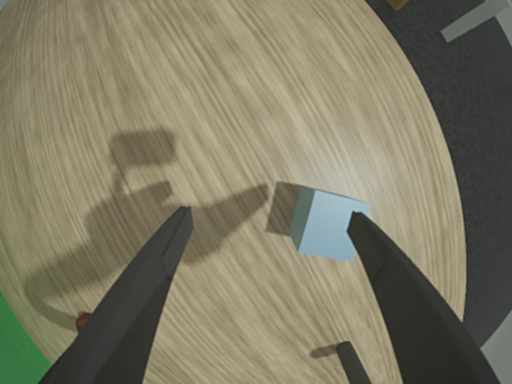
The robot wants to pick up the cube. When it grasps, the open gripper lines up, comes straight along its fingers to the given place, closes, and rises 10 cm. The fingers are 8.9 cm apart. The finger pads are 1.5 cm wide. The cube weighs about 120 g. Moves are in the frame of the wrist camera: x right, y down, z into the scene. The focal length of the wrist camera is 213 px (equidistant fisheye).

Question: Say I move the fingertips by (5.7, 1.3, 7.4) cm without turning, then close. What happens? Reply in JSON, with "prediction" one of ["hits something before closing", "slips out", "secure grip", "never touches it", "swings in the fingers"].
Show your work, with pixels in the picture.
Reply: Open fingertips: (280, 221) and (368, 221)
Their height above the table: 2.4 cm
Way in: clear.
The fingers overlap it by 3.2 cm from their tips.
Width at the pads: 5.5 cm
Once gripped, the pads press on it about 10° from head-on.
Weight: about 120 g
Center of mass: (326, 220)
The pads can hold that.
Answer: {"prediction": "secure grip"}

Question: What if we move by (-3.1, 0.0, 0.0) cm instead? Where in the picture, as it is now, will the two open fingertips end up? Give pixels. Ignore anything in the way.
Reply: (144, 215) and (297, 222)

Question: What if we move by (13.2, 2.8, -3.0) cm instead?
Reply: (431, 267) and (494, 249)
